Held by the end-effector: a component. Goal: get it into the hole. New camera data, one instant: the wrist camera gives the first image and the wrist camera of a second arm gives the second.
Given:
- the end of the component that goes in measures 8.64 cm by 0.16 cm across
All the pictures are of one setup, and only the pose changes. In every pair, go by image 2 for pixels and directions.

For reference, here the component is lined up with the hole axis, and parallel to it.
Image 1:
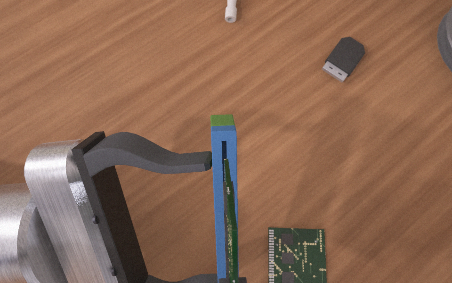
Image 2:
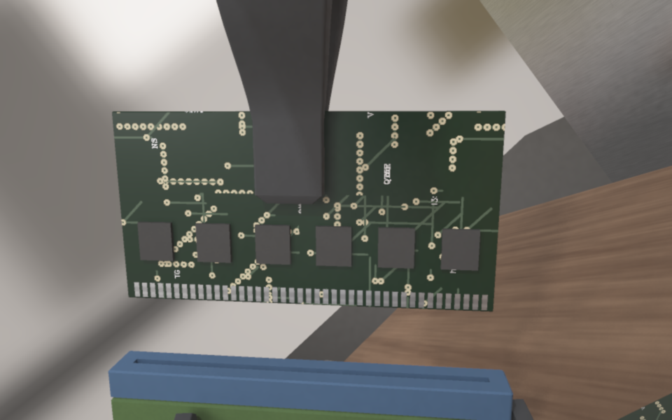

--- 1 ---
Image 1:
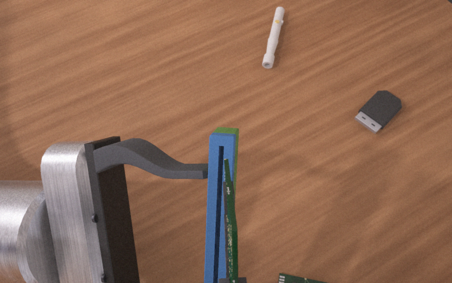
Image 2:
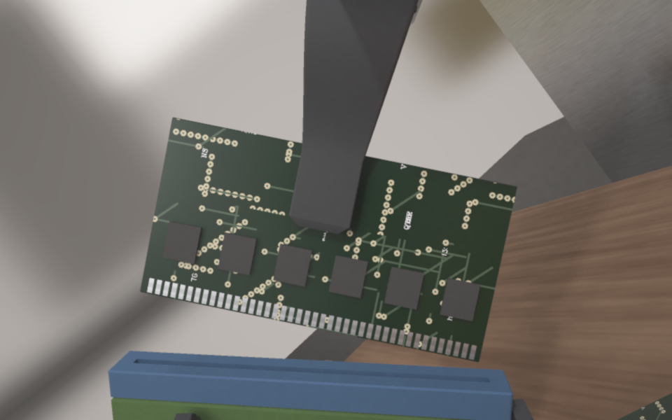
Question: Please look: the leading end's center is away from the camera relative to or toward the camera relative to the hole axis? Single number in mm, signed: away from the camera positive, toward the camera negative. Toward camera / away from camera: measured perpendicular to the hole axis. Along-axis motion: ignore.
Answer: 6.1
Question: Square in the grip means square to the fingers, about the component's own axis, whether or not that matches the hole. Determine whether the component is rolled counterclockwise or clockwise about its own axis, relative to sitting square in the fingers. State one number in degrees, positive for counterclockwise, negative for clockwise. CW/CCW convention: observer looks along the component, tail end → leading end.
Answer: 0.0
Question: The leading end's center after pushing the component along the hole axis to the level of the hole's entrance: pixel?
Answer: [308, 357]

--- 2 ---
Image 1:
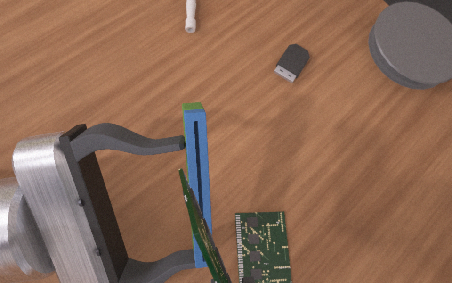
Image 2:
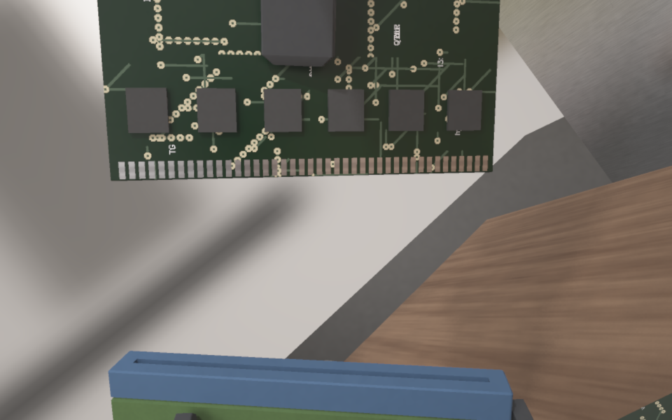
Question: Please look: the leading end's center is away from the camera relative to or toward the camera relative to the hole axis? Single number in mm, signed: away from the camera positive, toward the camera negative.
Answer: 1.2
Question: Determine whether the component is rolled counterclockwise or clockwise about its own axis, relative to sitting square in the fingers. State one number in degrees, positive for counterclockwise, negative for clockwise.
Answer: 17.1
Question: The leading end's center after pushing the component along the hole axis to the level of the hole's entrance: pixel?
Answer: [315, 367]

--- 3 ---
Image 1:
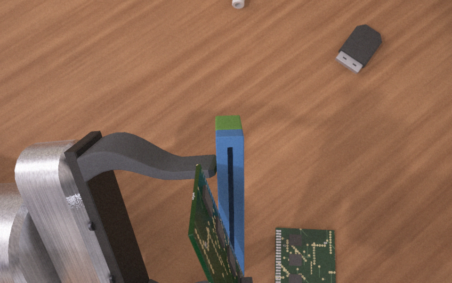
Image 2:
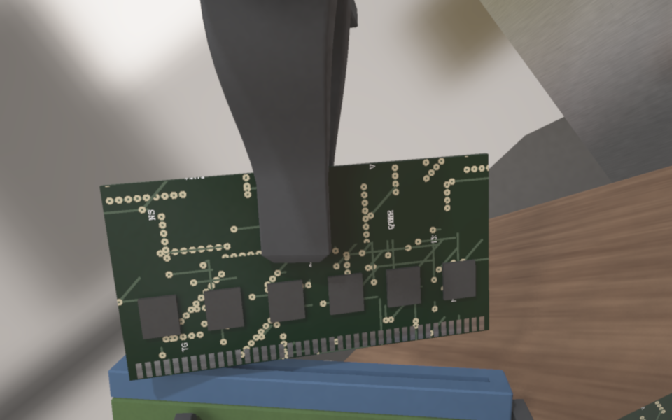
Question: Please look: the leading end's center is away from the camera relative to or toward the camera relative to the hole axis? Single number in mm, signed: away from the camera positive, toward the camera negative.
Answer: -0.8
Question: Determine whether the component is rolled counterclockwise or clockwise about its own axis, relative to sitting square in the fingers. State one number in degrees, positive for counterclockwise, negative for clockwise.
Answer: 16.4
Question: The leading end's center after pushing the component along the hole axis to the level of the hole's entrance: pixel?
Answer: [319, 371]
